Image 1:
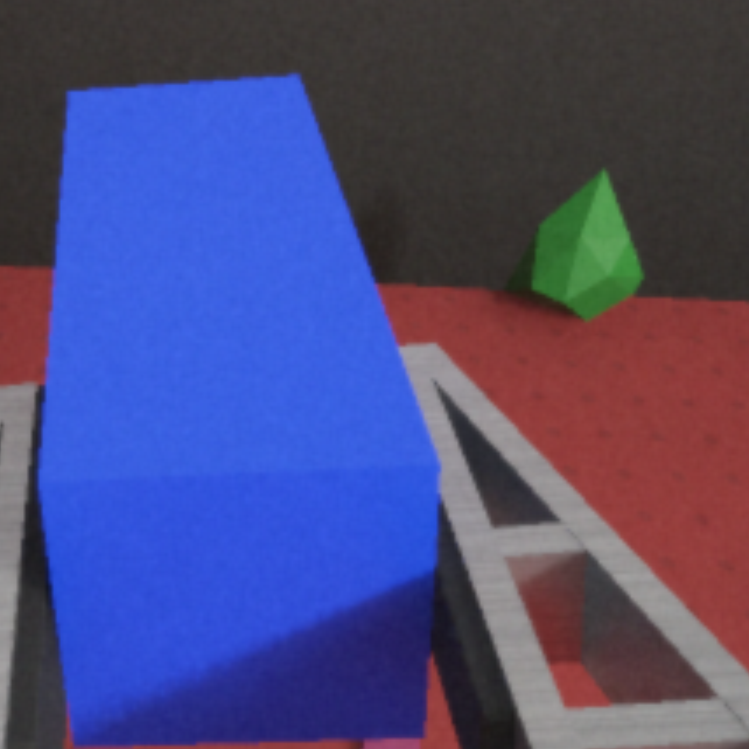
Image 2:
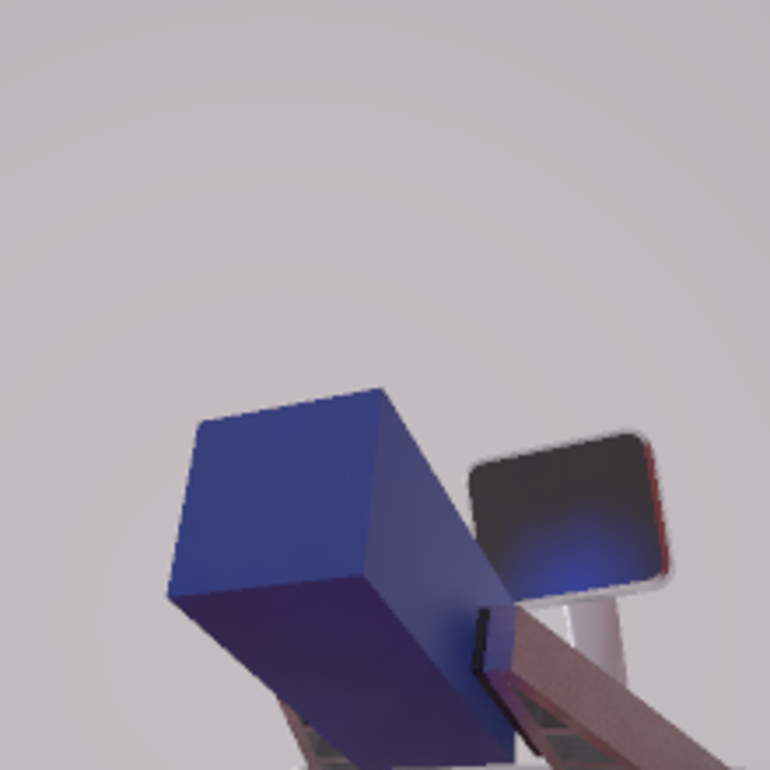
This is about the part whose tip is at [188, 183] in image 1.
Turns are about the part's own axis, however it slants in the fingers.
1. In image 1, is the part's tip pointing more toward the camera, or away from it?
away
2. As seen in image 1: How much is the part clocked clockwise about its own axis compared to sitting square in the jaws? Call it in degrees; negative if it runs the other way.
3
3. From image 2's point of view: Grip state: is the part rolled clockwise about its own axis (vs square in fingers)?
no
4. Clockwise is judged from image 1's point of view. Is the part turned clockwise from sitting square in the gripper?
yes
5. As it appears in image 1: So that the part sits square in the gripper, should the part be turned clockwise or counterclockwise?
counterclockwise
